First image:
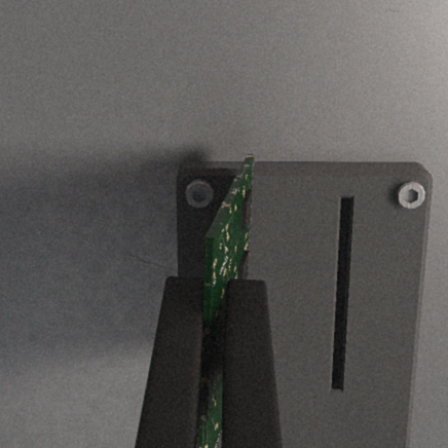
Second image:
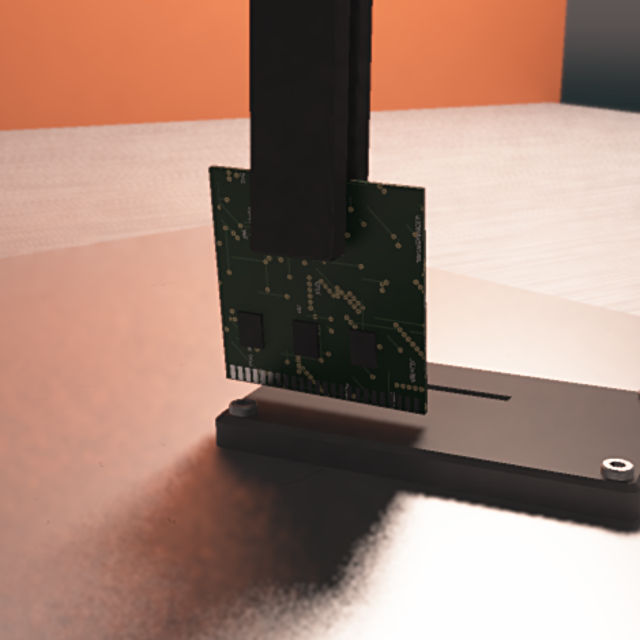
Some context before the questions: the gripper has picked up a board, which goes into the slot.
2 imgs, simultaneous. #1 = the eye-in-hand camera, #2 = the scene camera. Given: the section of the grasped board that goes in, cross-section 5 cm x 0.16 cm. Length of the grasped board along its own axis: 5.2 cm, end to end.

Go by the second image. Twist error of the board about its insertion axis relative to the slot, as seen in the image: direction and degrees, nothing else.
clockwise 2°
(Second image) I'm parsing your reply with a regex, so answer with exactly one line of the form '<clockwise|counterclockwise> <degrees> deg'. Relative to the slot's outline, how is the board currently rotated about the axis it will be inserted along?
clockwise 2 deg
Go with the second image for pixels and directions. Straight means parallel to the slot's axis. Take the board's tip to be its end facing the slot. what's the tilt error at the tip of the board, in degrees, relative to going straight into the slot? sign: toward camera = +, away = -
-8°
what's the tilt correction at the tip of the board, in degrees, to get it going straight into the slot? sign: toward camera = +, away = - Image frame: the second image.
+8°
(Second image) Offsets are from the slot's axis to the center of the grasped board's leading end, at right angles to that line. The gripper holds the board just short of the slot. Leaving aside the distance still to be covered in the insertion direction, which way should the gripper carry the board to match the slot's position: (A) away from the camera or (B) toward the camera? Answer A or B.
A
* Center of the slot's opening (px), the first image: (341, 298)
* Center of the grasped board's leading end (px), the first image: (245, 257)
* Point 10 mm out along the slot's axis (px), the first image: (346, 317)
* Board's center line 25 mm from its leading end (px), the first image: (228, 304)
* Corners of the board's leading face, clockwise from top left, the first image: (247, 156), (254, 156), (243, 350), (237, 349)
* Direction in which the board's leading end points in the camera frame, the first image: [0.18, -0.32, 0.93]
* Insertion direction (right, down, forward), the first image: [0.02, -0.32, 0.95]
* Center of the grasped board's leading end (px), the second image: (323, 395)
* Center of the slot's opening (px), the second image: (405, 383)
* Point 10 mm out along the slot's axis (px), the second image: (406, 343)
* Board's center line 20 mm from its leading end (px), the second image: (319, 315)
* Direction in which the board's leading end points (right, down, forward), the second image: [0.03, 0.92, 0.39]
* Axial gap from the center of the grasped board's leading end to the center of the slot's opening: 2.6 mm
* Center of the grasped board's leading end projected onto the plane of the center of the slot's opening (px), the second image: (323, 406)
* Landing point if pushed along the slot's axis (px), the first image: (245, 252)
